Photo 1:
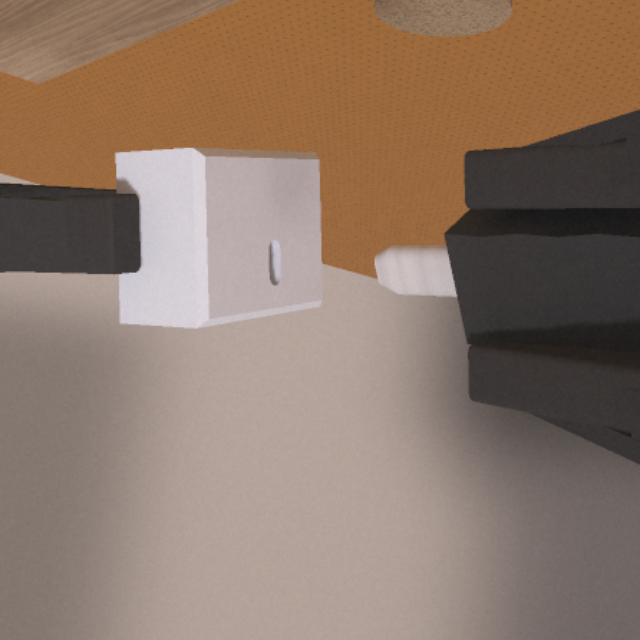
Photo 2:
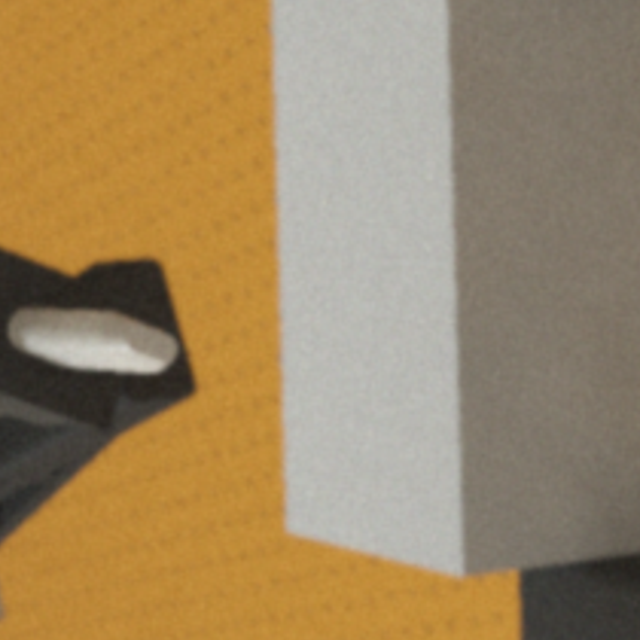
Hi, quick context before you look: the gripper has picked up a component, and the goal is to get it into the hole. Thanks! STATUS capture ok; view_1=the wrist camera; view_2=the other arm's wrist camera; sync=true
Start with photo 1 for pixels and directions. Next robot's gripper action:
Tilt the component's back end 3° away from the camera, pivoting on its tip. Turn it 22° clockwise, as seen from its back end. Shift the component 1 mm up in the image and 12 mm away from the camera. Then slide it straight in.
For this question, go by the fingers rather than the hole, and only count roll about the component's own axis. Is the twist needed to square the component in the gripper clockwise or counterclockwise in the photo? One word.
clockwise
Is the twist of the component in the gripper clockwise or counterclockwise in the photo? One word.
counterclockwise
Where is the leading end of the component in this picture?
(379, 269)
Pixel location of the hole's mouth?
(274, 262)
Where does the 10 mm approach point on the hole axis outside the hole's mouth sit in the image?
(329, 263)
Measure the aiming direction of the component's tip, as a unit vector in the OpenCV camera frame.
[-0.72, 0.01, 0.69]
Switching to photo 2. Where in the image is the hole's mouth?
(375, 195)
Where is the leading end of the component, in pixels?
(151, 343)
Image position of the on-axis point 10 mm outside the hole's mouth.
(273, 190)
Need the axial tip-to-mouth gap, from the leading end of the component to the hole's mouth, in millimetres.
24
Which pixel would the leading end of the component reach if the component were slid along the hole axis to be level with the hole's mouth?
(380, 379)
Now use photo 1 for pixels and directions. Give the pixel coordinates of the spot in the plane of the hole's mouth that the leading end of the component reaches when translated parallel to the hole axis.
(234, 266)
